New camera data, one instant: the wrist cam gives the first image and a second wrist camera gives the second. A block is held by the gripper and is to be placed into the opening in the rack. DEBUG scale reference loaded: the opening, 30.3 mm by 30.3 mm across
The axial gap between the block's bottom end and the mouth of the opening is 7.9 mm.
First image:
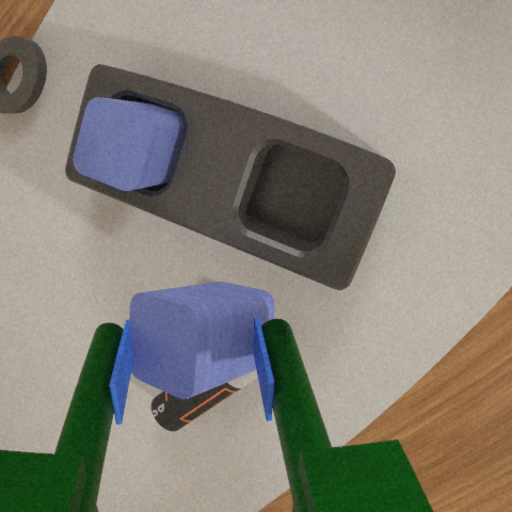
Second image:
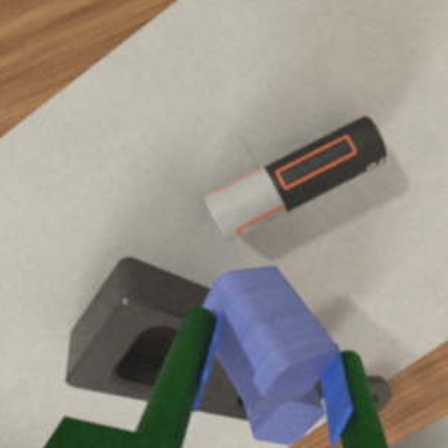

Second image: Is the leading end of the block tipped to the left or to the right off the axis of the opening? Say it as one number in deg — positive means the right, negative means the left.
-15
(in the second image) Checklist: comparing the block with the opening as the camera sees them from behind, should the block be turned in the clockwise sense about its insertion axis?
Yes
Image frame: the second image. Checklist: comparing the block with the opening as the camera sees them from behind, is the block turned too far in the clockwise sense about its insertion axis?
No
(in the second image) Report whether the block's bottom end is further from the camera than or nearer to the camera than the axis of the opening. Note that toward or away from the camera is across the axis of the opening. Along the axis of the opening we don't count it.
Nearer
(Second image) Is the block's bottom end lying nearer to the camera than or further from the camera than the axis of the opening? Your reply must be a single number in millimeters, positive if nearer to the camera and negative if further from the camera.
33
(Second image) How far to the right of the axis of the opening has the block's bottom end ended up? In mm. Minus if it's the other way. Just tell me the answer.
29
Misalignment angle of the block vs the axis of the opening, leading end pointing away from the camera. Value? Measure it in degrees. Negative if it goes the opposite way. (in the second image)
-16
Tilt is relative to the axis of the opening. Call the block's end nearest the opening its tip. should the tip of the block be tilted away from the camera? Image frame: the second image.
yes
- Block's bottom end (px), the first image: (239, 324)
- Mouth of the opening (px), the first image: (289, 198)
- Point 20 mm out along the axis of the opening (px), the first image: (277, 206)
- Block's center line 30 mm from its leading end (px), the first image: (176, 340)
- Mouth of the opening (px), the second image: (167, 363)
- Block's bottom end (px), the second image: (238, 295)
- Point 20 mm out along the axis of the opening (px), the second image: (172, 405)
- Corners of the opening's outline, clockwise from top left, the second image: (151, 324), (222, 346), (181, 396), (108, 380)
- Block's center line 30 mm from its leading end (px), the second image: (285, 364)
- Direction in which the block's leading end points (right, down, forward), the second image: [-0.57, -0.69, 0.45]
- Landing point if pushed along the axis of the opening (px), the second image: (233, 281)
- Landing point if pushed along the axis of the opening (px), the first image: (245, 315)
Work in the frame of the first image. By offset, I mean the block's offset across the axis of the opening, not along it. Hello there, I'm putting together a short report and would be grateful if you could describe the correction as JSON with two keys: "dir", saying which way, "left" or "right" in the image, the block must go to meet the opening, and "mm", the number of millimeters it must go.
{"dir": "right", "mm": 14}
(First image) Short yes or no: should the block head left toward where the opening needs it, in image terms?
No
